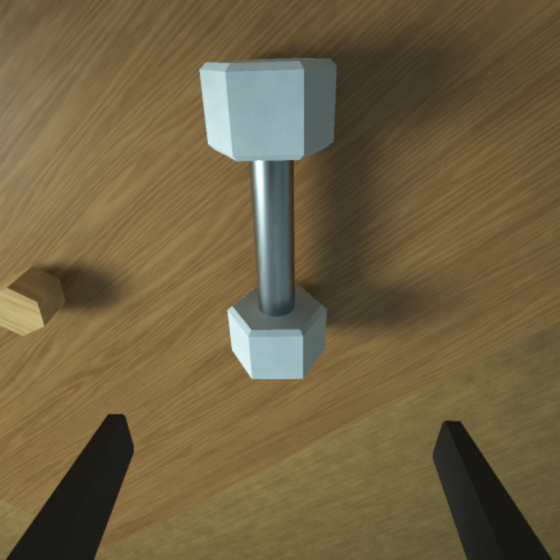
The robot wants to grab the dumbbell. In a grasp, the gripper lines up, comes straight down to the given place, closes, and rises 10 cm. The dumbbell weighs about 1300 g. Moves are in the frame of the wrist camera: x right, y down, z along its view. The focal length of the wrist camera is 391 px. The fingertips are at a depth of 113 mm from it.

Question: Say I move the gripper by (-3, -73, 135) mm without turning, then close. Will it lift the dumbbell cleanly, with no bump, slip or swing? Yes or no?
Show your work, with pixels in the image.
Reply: Open fingertips: (206, 233) and (347, 235)
Their height above the table: 12 mm
Way in: clear.
The fingers overlap it by 28 mm from their tips.
Width at the pads: 24 mm
Once gripped, the pads press on it head-on.
Weight: about 1300 g
Center of mass: (274, 235), 6 mm horizontally from the middle of where it's gripped
The pads can hold that.
Answer: Yes

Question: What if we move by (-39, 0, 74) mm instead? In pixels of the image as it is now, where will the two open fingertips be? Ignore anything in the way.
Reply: (108, 371) and (293, 374)
